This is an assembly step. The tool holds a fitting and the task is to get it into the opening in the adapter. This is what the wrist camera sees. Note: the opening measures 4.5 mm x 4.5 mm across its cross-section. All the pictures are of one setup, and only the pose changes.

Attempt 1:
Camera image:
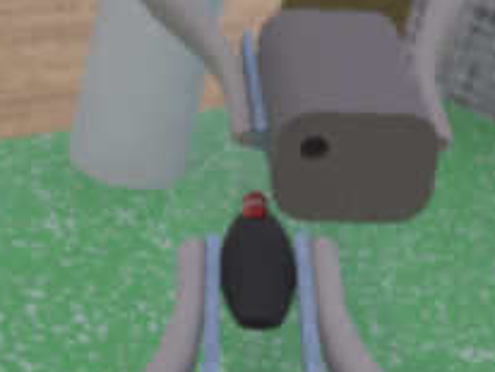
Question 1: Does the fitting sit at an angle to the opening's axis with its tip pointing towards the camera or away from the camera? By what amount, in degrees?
3.3° away
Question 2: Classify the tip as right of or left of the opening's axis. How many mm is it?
10.6 mm left
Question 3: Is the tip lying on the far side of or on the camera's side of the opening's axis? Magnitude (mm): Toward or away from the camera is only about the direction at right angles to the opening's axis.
2.1 mm to the far side
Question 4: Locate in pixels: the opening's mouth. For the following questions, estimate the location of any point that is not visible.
[314, 149]
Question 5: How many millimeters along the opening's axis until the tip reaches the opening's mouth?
9.2 mm

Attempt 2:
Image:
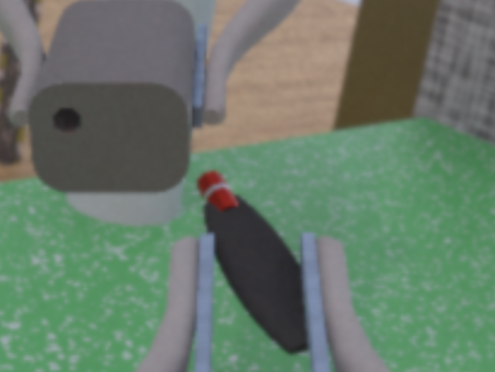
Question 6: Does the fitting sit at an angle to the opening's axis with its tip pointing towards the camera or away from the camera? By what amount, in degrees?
15.4° towards
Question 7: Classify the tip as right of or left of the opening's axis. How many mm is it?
23.3 mm right
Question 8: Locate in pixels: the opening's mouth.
[67, 121]
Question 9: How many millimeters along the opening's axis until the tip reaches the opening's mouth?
20.0 mm

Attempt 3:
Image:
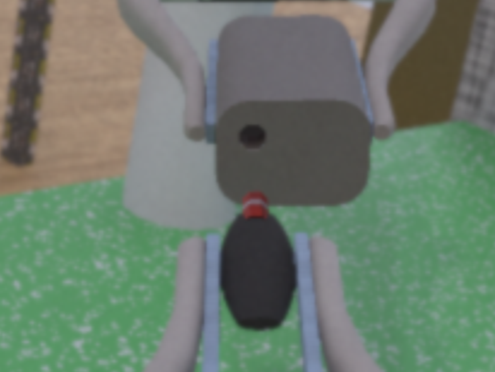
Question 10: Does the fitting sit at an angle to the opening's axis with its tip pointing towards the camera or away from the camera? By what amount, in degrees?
0.0°
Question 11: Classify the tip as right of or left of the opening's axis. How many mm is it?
0.0 mm
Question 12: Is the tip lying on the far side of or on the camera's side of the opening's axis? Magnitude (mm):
0.0 mm
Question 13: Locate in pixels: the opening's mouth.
[252, 137]
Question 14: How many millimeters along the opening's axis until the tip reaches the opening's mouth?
23.2 mm

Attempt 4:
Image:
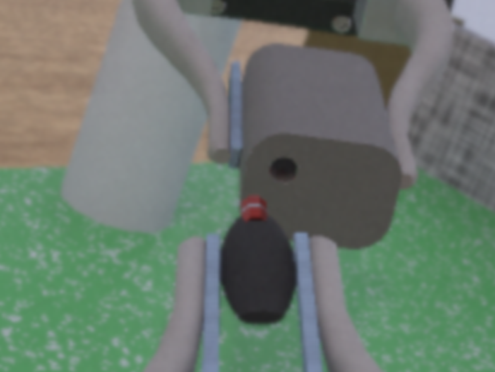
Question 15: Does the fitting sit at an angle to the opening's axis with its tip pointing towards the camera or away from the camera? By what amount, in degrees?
2.8° away
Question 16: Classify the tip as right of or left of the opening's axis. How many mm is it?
5.1 mm left
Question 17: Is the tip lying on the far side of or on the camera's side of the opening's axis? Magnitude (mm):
3.7 mm to the camera's side
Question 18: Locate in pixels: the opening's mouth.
[283, 170]
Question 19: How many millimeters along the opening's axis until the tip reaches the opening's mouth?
19.0 mm

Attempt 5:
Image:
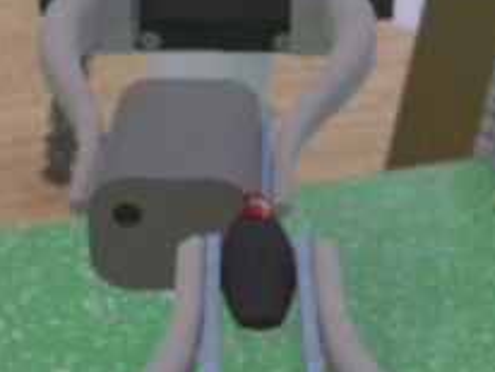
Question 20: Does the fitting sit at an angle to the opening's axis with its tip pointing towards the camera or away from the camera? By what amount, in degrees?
0.5° towards
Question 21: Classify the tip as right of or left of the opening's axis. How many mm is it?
19.3 mm right
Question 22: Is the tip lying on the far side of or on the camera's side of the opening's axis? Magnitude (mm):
7.0 mm to the camera's side
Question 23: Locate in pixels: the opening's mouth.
[127, 216]
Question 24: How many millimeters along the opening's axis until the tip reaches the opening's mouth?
2.0 mm

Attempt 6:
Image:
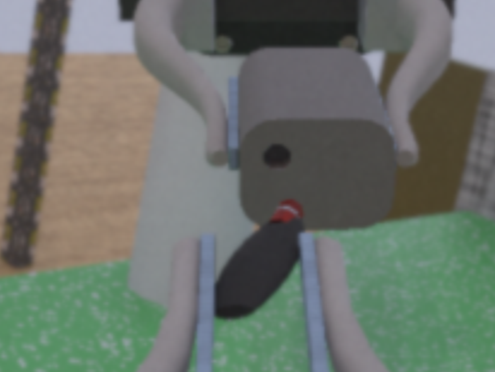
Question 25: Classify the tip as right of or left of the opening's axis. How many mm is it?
1.4 mm right
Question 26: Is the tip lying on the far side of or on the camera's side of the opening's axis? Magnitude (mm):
0.5 mm to the far side
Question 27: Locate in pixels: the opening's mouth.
[277, 157]
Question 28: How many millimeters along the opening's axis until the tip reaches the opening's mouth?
21.4 mm

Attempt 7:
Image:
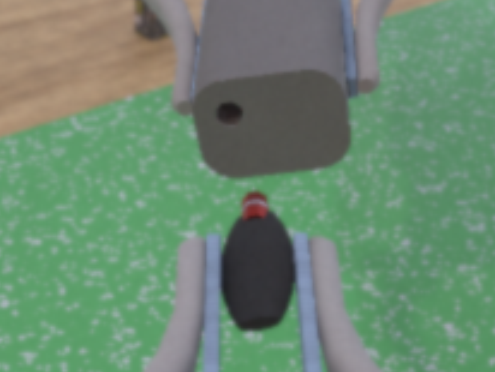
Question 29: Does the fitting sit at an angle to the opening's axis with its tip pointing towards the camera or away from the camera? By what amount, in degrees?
7.1° away
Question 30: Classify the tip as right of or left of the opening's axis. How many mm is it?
5.1 mm right
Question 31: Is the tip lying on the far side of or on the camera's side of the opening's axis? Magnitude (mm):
1.1 mm to the camera's side
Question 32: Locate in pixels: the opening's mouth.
[229, 114]
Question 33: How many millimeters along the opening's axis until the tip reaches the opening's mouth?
27.2 mm

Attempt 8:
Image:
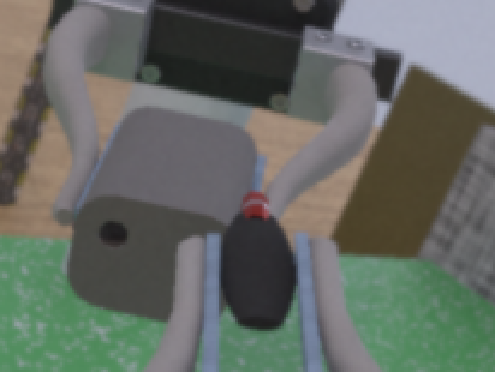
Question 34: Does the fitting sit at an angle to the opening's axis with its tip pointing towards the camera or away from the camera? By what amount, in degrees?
2.9° towards
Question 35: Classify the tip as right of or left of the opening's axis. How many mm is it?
19.8 mm right
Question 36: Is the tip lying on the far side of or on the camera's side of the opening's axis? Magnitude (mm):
12.5 mm to the camera's side
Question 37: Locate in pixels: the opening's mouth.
[113, 234]
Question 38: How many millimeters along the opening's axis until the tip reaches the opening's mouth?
0.4 mm
